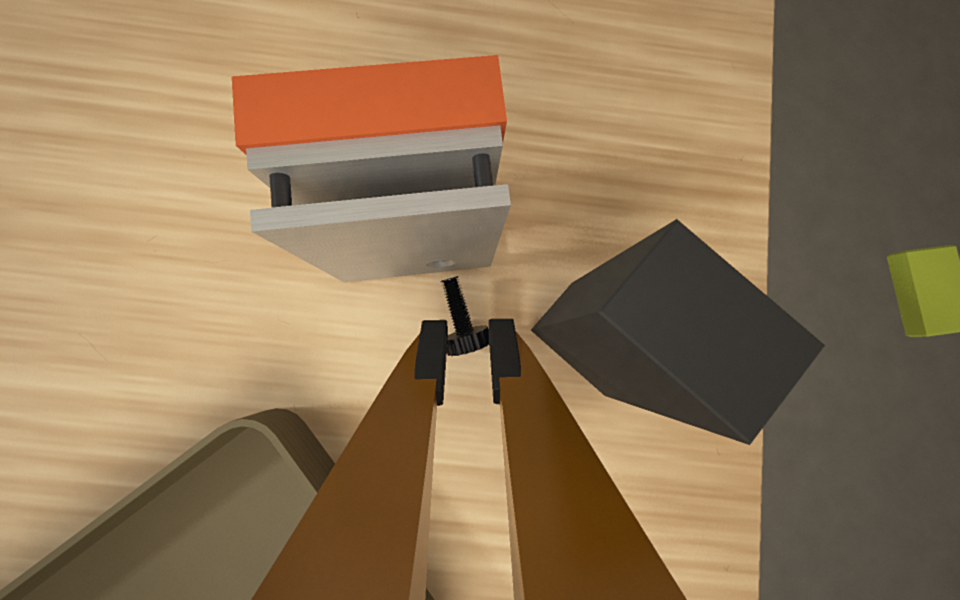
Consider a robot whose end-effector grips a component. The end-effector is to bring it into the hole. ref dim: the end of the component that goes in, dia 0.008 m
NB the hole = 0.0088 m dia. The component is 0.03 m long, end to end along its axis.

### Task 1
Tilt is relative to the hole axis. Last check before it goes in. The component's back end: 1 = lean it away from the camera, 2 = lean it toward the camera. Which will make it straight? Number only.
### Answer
2
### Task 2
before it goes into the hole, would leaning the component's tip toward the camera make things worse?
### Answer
yes
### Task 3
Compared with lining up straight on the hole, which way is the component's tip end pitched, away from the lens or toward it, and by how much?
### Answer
Toward the lens, 12°
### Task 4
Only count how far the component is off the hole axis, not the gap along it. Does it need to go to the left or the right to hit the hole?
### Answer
left
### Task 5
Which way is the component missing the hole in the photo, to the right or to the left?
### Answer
It's missing it to the right.
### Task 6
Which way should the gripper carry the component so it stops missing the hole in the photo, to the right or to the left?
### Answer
It should carry it to the left.
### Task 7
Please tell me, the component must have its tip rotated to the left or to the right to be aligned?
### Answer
To the right.
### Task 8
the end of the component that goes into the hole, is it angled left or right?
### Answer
left
